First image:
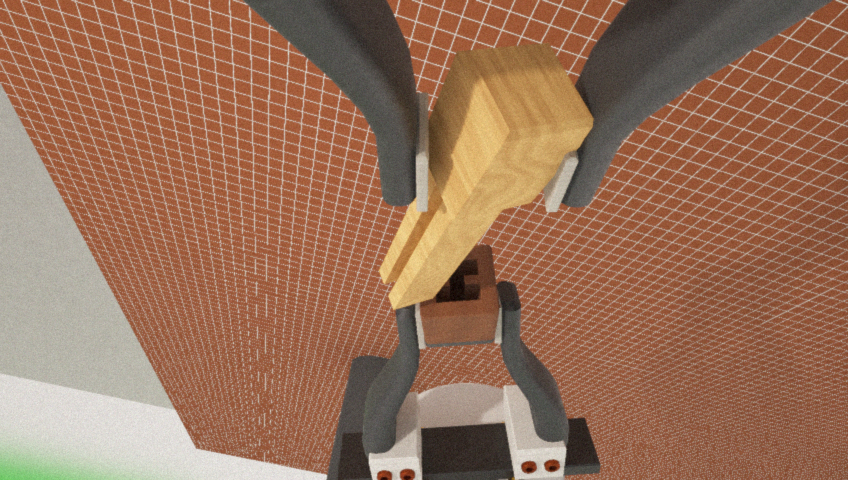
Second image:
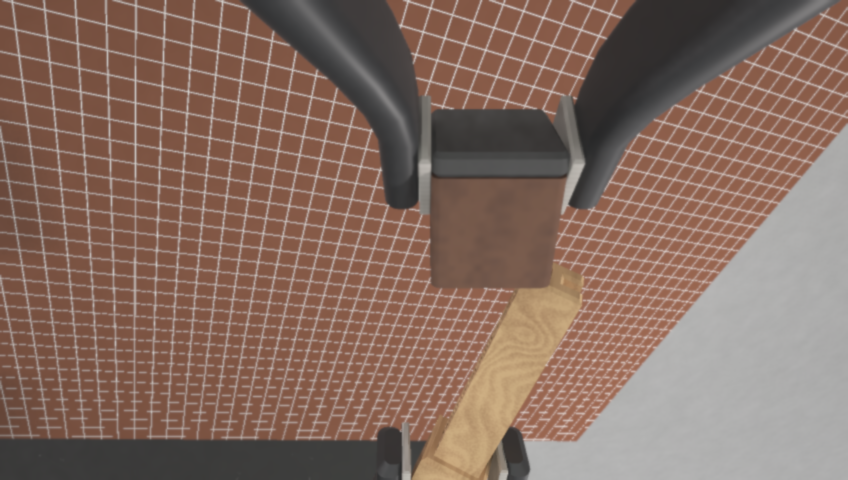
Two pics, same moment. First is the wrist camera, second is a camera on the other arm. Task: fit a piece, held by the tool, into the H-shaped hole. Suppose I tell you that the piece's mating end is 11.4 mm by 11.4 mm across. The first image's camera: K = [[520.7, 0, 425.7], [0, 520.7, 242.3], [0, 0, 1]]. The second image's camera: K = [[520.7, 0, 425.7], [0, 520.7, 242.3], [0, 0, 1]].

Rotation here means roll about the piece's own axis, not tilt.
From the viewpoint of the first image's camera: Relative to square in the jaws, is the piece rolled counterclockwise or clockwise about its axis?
counterclockwise
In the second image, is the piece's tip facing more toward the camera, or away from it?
toward
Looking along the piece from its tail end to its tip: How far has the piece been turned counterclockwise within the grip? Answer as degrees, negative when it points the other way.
22
